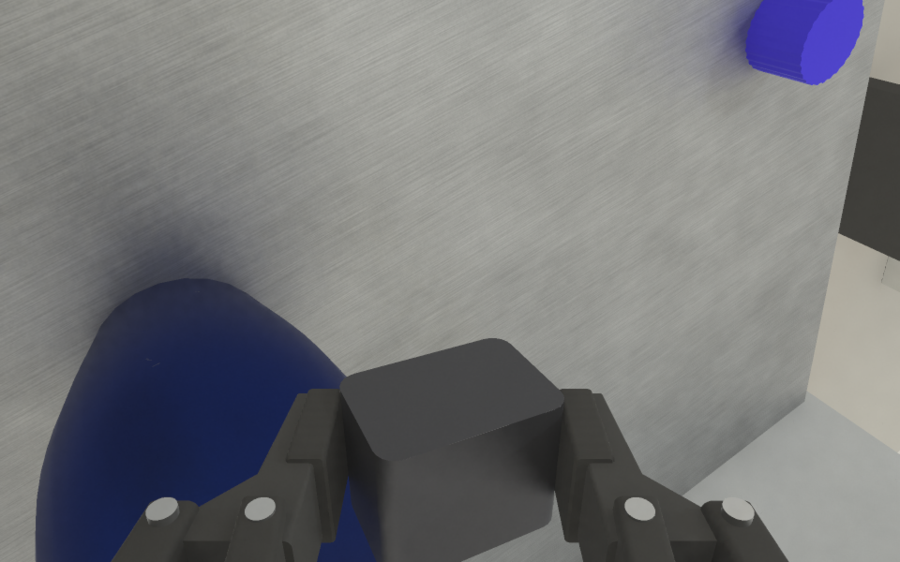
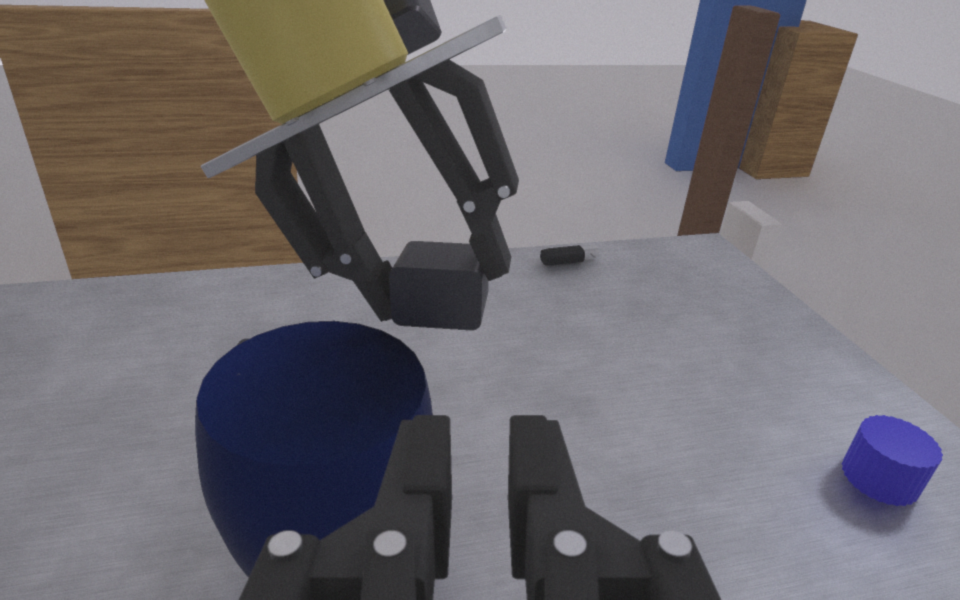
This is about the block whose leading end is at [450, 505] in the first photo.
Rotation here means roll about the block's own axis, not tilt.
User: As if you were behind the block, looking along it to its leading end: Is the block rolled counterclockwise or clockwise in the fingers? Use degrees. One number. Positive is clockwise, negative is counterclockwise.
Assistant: -26
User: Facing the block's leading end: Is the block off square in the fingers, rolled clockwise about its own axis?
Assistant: yes
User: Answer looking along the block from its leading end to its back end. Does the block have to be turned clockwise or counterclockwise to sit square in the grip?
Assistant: counterclockwise
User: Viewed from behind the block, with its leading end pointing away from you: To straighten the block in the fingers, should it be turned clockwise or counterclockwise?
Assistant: clockwise
